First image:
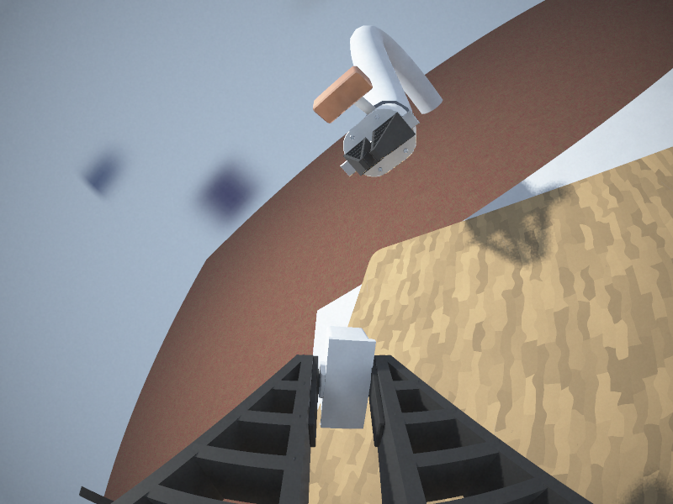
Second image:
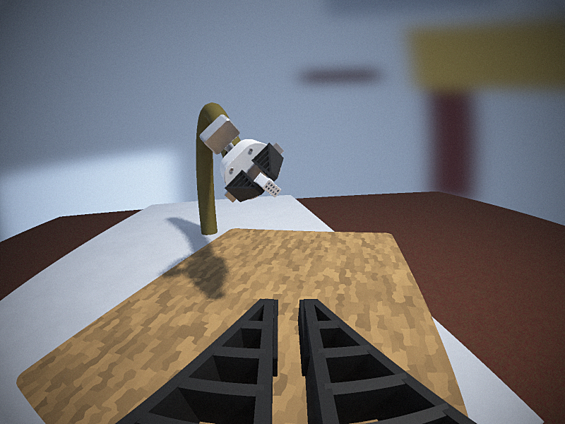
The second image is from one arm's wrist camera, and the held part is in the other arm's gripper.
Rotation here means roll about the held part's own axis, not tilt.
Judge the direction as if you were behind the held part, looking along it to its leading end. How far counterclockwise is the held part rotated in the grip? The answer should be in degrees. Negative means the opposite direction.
-5
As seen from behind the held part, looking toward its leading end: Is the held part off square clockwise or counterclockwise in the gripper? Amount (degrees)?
clockwise, 5°
